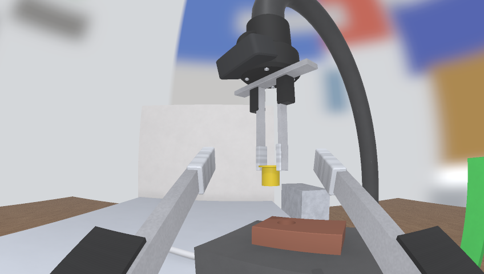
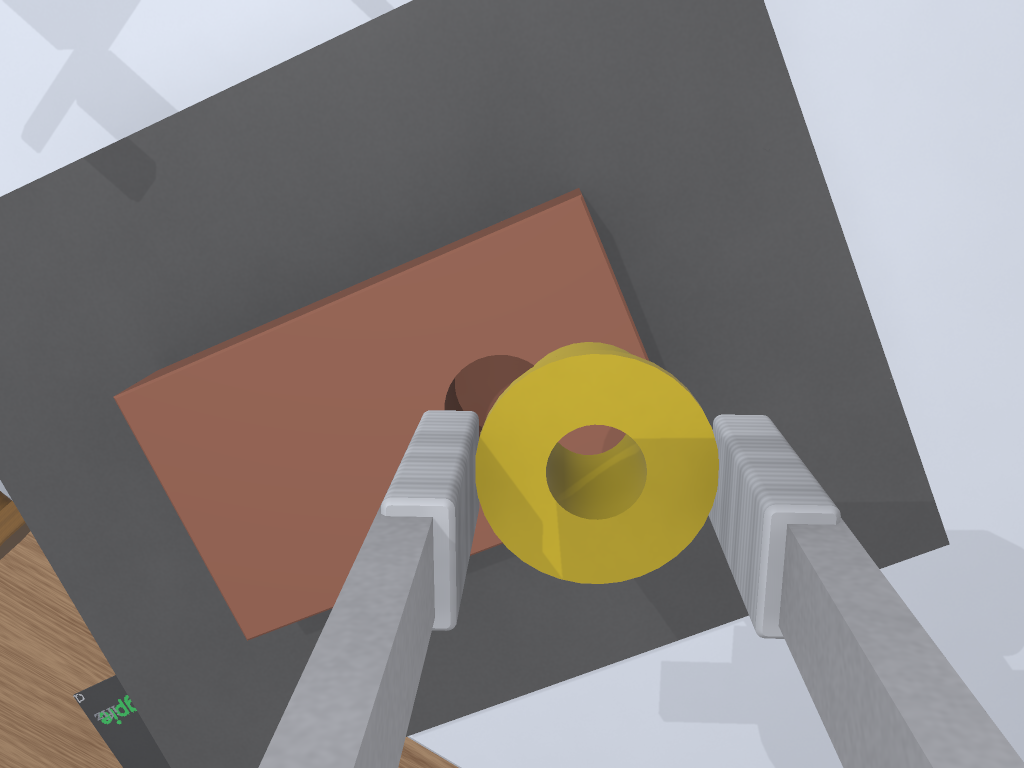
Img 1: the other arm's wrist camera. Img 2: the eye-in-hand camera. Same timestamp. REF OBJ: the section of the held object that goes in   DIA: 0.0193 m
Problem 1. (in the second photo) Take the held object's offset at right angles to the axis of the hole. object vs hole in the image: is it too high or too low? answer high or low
high
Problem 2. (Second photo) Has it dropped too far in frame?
No
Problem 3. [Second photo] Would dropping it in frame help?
Yes
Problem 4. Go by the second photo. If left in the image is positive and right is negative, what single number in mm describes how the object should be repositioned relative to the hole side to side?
+13.5 mm
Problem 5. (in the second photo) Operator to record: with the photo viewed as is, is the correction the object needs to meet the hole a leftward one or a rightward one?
Leftward
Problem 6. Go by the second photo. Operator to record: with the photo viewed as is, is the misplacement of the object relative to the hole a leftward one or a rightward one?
Rightward
